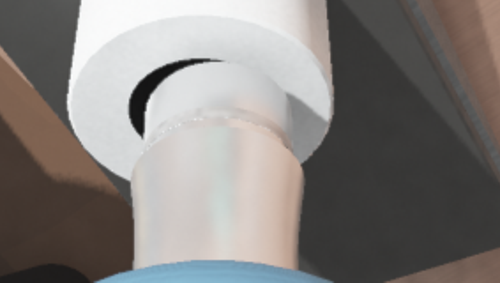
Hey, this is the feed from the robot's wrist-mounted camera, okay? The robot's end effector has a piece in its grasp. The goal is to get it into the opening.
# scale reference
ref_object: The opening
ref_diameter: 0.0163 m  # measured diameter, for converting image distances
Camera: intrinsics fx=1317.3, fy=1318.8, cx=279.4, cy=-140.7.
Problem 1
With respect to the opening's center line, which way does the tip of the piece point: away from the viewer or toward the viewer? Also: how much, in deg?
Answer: toward, 1.7 deg

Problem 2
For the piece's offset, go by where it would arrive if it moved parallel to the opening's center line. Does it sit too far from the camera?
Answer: No.

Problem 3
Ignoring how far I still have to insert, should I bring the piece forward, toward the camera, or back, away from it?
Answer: I should bring it back.

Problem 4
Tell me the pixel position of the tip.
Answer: (219, 109)

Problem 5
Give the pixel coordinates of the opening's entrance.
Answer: (201, 110)

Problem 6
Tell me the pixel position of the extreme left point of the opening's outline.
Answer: (128, 109)

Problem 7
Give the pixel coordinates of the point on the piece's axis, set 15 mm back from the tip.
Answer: (217, 222)

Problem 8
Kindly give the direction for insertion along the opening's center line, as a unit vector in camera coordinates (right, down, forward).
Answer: [-0.03, -0.59, 0.81]

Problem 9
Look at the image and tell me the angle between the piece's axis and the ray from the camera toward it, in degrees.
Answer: 48.4 deg

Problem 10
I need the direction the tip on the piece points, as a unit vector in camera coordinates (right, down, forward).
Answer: [-0.02, -0.61, 0.79]

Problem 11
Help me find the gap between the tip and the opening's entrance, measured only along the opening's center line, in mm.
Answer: 1.5 mm

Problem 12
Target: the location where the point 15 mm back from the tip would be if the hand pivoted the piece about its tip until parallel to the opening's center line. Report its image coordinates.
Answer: (217, 220)

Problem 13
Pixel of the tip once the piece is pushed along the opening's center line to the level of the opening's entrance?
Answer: (219, 99)

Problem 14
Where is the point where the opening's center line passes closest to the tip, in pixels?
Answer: (200, 121)

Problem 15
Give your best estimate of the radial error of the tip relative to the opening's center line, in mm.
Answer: 2.7 mm
